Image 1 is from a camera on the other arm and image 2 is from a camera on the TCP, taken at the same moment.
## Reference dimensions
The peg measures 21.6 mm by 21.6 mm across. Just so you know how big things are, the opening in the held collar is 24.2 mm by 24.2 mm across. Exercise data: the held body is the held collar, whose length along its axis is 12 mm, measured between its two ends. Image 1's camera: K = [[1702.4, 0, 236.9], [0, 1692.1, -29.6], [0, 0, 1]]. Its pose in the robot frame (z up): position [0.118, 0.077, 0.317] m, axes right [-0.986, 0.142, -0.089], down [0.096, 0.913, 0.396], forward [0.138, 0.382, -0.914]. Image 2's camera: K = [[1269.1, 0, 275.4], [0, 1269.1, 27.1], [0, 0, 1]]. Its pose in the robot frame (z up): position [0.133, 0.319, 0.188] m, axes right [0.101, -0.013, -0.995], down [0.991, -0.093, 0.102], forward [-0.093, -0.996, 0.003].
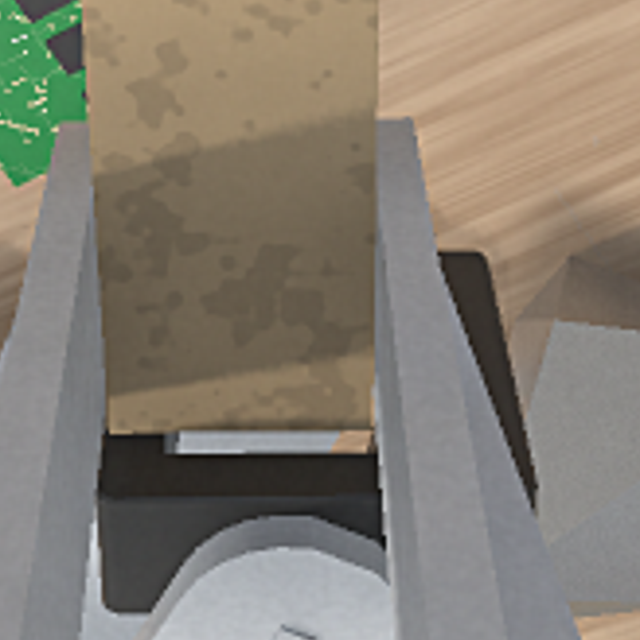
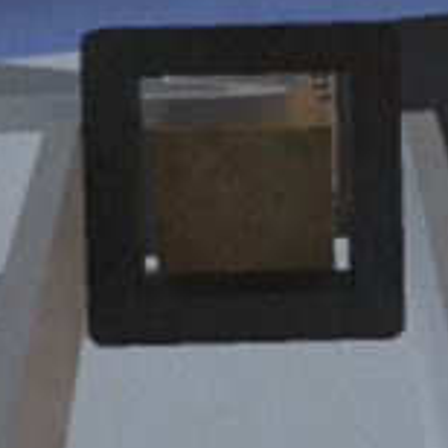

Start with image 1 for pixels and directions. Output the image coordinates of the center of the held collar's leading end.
[309, 360]
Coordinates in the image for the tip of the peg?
[241, 352]
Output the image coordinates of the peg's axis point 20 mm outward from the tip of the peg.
[246, 530]
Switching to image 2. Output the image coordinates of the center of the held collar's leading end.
[244, 170]
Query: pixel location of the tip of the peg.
[244, 218]
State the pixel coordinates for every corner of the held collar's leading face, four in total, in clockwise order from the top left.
[93, 27], [388, 19], [394, 312], [101, 320]
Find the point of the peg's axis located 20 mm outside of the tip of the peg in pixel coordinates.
[241, 252]
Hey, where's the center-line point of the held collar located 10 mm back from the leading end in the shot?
[243, 182]
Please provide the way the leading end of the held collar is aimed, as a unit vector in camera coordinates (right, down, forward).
[-0.01, -0.03, 1.00]
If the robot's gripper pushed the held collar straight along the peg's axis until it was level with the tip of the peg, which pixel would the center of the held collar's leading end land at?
[244, 169]
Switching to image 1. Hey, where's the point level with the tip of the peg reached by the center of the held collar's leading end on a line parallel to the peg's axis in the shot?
[309, 350]
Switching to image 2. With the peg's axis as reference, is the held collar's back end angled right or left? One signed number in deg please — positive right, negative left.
0
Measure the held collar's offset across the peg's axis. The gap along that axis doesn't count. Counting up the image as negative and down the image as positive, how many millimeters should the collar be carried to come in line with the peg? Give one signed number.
+6 mm
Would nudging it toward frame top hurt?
Yes
